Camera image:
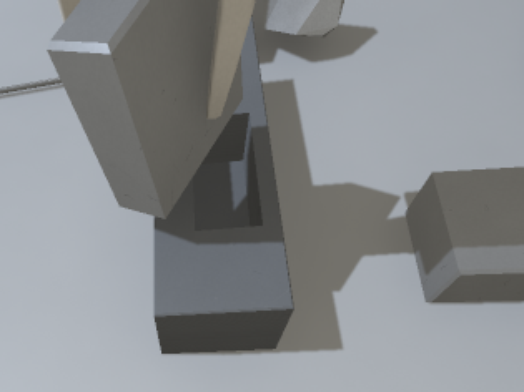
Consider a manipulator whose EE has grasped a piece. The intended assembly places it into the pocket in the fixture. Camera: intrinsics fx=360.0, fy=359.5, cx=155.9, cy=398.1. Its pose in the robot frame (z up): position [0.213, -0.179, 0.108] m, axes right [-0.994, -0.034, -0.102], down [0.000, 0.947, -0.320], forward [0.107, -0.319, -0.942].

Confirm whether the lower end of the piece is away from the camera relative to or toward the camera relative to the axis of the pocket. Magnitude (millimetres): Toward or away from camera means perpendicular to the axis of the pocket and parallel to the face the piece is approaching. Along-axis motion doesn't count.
toward, 6 mm
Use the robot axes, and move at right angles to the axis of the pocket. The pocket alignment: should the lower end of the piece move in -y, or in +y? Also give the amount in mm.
-y, 6 mm
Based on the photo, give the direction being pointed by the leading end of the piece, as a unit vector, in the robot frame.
[-0.18, -0.01, -0.98]
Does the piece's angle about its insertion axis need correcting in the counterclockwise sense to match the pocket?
Yes.
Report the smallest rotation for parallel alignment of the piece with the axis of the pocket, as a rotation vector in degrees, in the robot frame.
[0, -10, 0]
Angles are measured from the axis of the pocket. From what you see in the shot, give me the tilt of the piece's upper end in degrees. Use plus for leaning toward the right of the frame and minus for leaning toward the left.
-10°
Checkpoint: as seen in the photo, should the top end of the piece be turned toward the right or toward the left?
right
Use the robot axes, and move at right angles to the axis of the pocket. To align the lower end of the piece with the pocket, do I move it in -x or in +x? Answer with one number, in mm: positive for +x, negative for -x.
-13
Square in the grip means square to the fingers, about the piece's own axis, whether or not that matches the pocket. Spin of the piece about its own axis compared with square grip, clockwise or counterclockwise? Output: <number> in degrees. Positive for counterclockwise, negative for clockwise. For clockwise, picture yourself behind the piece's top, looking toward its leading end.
-32
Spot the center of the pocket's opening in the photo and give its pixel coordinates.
(223, 168)
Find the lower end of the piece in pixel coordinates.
(181, 155)
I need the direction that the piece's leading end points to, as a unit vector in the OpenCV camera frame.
[0.27, 0.31, 0.91]
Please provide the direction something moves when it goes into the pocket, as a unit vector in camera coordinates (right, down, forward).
[0.10, 0.32, 0.94]
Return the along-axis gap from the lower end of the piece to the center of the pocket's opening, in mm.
10 mm
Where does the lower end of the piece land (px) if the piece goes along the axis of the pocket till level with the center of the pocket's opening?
(182, 185)
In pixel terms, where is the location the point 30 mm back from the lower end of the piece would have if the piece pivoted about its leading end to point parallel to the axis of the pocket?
(176, 15)
